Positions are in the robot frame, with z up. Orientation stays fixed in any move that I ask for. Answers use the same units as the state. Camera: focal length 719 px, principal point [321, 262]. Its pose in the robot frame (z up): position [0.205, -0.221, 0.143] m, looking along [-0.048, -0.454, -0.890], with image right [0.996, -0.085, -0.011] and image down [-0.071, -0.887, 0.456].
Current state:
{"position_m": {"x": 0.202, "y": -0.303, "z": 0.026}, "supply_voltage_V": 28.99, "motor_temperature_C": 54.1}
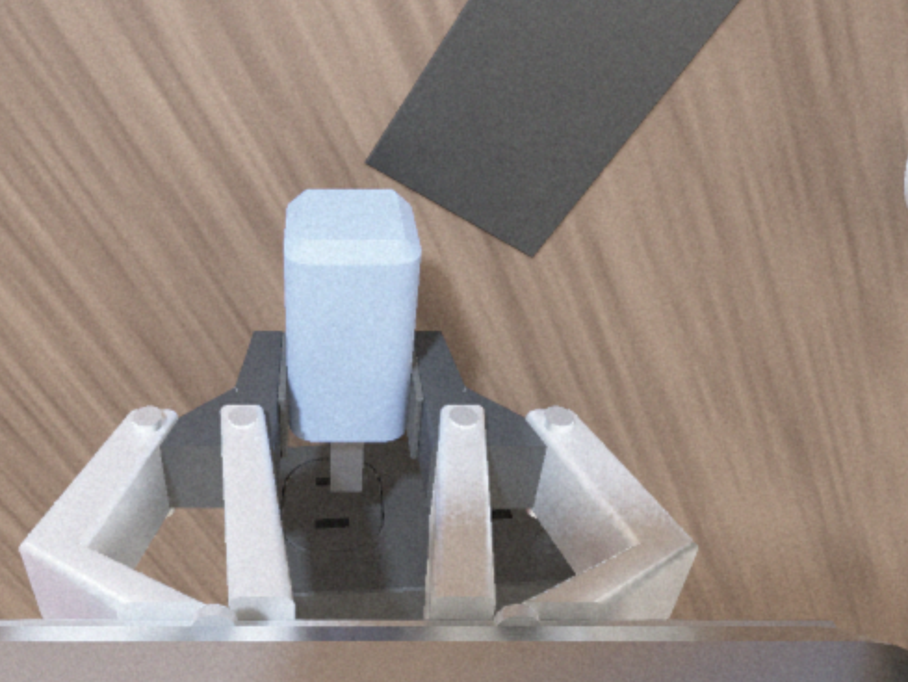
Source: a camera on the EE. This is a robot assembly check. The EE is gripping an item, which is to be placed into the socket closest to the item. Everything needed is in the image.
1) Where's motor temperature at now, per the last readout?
54.1 C
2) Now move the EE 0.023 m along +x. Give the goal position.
{"x": 0.225, "y": -0.303, "z": 0.026}
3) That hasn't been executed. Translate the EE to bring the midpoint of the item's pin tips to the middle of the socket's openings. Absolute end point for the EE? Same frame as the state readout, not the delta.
{"x": 0.198, "y": -0.318, "z": 0.021}
